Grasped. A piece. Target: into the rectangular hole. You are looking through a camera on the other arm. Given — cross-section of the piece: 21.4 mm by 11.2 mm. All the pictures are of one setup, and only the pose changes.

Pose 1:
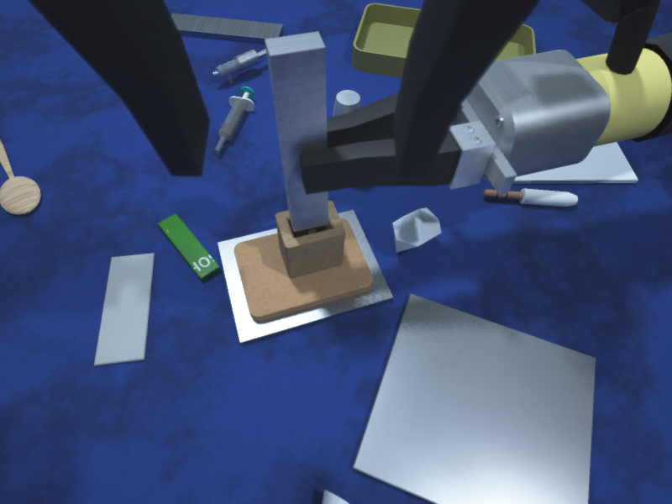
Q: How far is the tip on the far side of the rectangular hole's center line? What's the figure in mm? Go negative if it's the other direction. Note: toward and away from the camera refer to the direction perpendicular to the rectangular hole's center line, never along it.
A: -2.2

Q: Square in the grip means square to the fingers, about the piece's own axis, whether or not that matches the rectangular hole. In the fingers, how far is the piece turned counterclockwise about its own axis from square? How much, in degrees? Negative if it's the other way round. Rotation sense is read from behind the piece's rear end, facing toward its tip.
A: 0

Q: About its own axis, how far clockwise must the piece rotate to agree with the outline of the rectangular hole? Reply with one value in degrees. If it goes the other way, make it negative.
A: -3

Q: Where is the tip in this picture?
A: [308, 221]

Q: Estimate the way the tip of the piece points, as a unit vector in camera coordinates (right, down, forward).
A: [0.00, 0.55, 0.84]

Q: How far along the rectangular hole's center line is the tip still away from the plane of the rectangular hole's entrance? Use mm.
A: 5.3 mm

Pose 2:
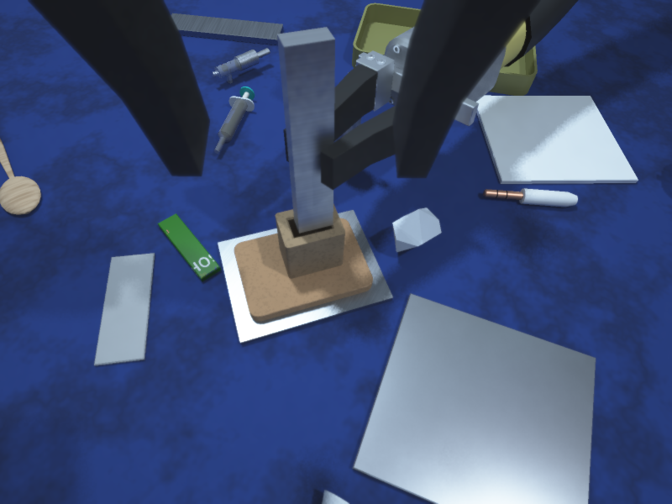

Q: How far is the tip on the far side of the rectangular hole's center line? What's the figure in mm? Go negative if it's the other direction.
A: -0.2

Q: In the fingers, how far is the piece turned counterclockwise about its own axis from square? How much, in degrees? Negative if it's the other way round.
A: -29

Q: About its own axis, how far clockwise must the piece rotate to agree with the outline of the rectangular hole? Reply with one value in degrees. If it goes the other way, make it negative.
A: 0

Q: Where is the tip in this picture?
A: [313, 222]

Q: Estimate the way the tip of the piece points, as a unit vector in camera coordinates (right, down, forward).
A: [-0.01, 0.62, 0.78]

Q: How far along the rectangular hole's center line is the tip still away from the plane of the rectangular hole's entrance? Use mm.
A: 1.1 mm

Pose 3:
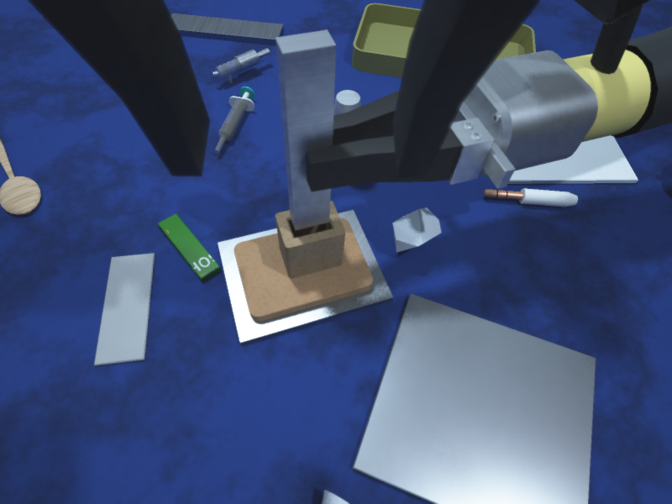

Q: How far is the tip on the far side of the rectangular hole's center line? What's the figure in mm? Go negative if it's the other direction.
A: 0.0

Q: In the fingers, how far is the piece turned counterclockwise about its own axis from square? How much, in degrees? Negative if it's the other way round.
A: 0

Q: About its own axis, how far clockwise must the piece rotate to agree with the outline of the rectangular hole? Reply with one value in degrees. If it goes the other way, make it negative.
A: 0

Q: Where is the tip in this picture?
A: [309, 219]

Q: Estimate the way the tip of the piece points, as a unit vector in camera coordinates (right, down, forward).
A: [-0.04, 0.55, 0.83]

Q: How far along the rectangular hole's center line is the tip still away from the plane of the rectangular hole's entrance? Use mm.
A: 4.2 mm

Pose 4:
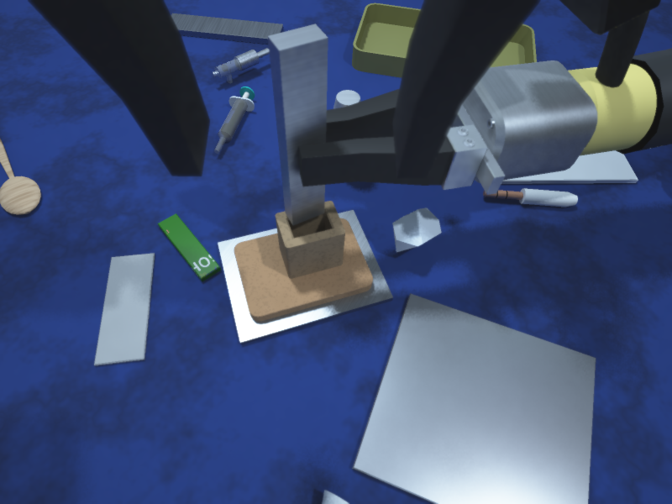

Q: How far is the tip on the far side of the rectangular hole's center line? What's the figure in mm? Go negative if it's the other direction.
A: +6.5

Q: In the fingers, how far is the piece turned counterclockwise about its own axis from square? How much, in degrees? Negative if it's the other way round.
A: +15

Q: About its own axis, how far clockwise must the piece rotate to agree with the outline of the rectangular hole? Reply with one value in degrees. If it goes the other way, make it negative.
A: +10

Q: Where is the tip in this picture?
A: [304, 212]

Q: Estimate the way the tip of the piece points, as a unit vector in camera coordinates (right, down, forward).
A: [-0.04, 0.55, 0.83]

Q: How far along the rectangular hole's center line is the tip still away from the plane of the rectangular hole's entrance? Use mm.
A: 2.2 mm

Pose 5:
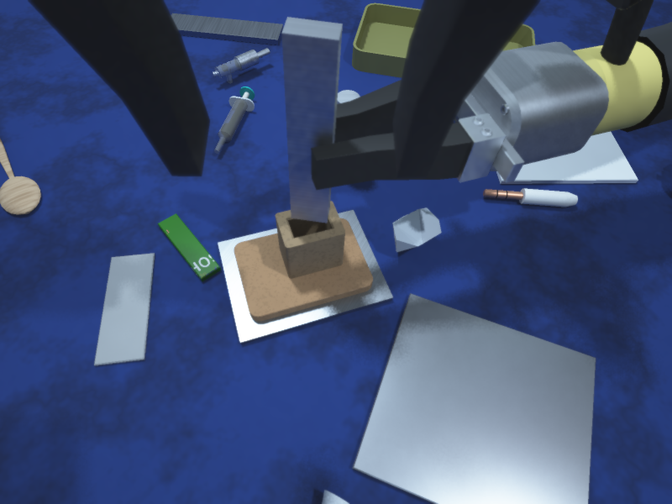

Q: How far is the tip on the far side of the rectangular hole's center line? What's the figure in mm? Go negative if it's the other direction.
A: -0.2

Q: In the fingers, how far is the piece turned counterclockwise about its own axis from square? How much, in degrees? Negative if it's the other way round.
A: -26

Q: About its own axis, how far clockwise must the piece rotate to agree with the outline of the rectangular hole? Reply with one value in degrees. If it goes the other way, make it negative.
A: -26

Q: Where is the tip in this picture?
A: [310, 213]

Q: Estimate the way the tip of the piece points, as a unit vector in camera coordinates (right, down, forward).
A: [-0.06, 0.54, 0.84]

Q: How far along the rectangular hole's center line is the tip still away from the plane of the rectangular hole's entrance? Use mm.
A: 10.2 mm

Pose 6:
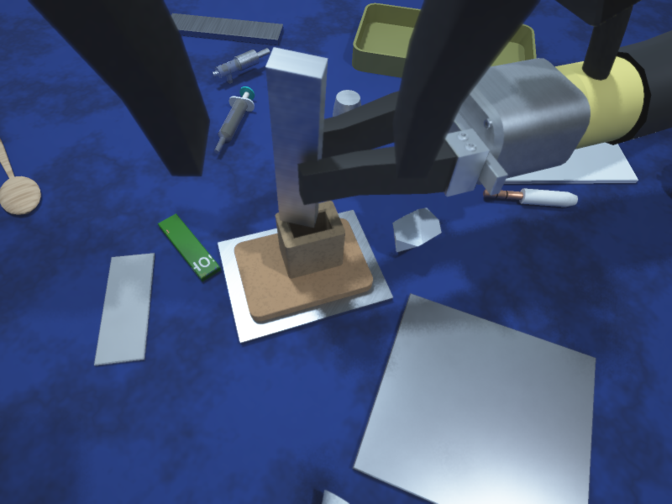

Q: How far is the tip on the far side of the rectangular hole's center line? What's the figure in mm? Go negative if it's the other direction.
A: +3.1

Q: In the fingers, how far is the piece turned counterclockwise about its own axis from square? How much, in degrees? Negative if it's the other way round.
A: -30

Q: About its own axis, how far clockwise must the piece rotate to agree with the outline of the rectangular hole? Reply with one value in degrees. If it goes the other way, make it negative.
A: -30

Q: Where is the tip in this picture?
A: [299, 216]

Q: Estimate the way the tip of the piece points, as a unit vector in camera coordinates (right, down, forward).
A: [-0.07, 0.44, 0.89]

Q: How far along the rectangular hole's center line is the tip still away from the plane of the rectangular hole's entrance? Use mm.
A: 3.4 mm

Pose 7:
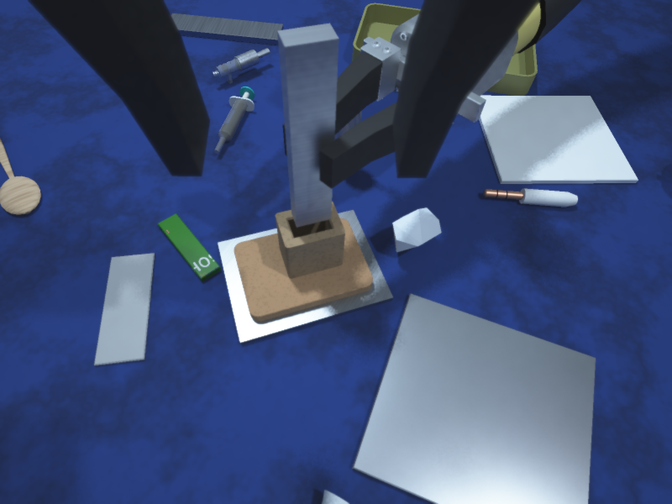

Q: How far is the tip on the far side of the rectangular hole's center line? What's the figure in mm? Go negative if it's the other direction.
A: +0.4

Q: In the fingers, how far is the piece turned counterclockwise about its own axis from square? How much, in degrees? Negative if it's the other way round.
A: -28

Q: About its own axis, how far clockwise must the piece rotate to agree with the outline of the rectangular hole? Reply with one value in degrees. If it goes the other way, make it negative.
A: 0

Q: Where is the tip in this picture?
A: [311, 216]

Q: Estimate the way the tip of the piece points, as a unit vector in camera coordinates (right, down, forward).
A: [-0.04, 0.55, 0.83]

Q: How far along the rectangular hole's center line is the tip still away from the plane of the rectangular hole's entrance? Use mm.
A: 6.7 mm
